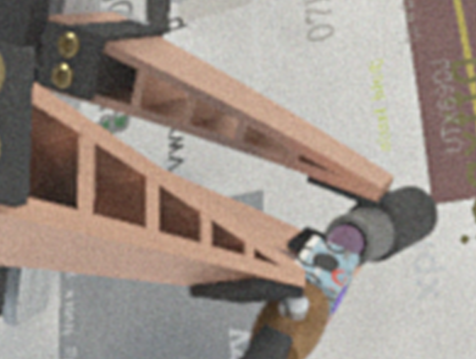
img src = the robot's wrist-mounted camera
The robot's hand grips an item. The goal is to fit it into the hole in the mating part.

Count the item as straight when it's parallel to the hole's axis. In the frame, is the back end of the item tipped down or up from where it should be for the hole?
down

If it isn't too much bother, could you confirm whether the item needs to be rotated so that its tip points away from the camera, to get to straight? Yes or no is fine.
Yes

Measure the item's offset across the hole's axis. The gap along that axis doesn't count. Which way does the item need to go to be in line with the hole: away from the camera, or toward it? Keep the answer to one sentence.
It needs to go away from the camera.

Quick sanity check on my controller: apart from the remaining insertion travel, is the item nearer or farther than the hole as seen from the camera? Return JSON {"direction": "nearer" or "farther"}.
{"direction": "nearer"}
